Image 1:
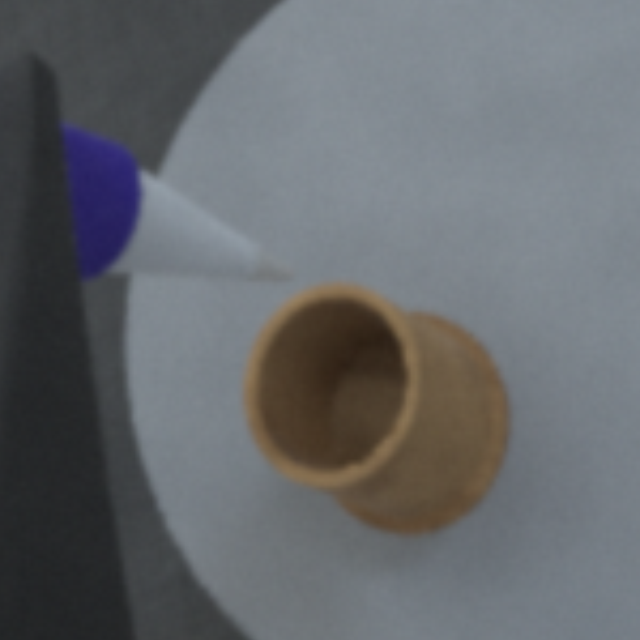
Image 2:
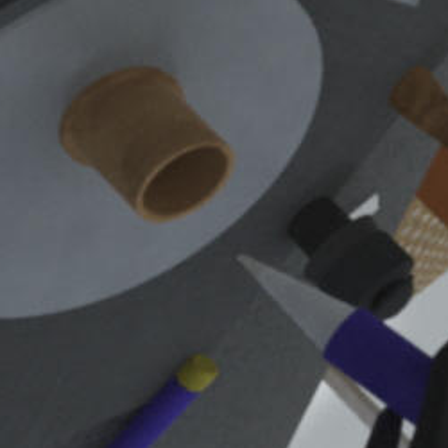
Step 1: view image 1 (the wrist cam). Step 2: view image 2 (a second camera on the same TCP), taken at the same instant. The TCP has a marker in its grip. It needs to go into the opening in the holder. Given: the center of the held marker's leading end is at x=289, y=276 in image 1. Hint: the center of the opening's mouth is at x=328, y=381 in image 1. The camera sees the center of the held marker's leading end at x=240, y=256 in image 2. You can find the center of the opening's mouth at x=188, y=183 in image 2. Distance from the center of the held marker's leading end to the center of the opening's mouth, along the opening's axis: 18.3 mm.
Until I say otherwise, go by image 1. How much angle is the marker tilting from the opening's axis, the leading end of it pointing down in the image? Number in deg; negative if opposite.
-7
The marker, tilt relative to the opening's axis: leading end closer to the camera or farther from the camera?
Closer
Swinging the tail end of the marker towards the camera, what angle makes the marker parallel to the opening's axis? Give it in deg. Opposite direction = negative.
7
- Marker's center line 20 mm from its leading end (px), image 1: x=175, y=237
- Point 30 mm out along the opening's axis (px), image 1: x=199, y=318
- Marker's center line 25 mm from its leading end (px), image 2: x=319, y=314
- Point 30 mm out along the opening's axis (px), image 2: x=274, y=272
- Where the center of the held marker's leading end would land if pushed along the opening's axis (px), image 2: x=190, y=205
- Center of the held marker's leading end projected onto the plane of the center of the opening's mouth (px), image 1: x=361, y=317
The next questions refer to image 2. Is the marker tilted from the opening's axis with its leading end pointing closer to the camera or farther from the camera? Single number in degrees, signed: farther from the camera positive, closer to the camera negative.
5
